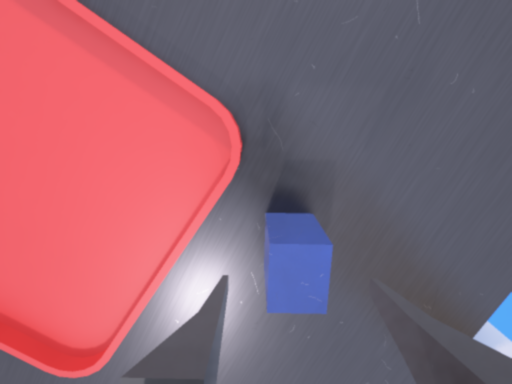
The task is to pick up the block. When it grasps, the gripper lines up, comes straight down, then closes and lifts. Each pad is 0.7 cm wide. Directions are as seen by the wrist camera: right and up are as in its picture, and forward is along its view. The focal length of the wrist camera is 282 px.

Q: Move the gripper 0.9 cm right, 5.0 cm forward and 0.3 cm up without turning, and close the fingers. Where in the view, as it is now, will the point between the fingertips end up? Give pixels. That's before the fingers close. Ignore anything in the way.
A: (300, 251)

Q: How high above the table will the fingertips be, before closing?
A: 2.4 cm

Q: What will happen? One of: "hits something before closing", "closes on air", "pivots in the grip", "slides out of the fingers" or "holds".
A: holds
